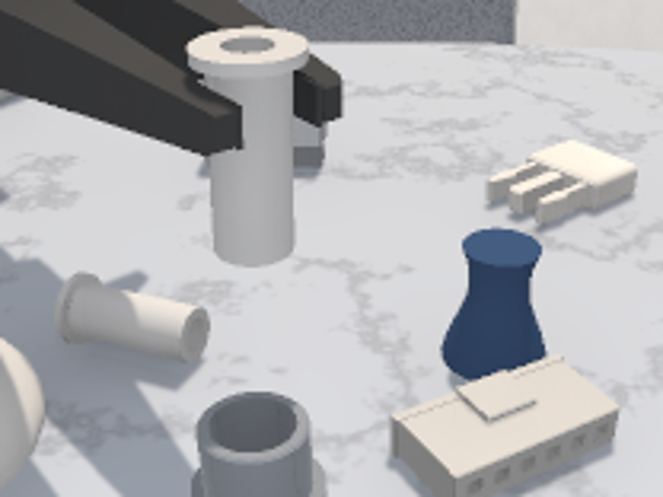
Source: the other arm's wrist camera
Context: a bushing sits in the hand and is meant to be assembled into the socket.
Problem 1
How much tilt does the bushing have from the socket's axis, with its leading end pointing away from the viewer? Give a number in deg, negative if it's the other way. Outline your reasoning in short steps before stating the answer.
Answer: If it were straight, the bushing would be seen about 62° from end-on
It's seen about 60° from end-on
Its rear end leans 62 - 60 = 2° toward the viewer, so its leading end points away from the viewer
=> 2
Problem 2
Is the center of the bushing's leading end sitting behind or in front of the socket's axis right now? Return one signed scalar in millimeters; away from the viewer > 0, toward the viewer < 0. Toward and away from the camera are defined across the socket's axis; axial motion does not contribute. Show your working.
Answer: Leading end at (253, 246), socket at (252, 424)
Gap along the axis ≈ 15.1 mm
Pushed straight in, it lands at (260, 330)
Its miss has a component of 92.6 px away from the viewer
Scale that way ≈ 3.86 px/mm
Offset = 92.6 / 3.86 = 24.0 mm
=> 24.0
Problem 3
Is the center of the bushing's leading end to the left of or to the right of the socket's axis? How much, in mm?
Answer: 2.3 mm right
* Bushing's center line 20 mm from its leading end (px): (250, 124)
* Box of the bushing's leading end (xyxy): [213, 227, 294, 267]
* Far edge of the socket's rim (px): (250, 397)
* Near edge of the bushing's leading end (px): (255, 267)
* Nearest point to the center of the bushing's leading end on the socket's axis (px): (244, 333)
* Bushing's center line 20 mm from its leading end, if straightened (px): (244, 122)
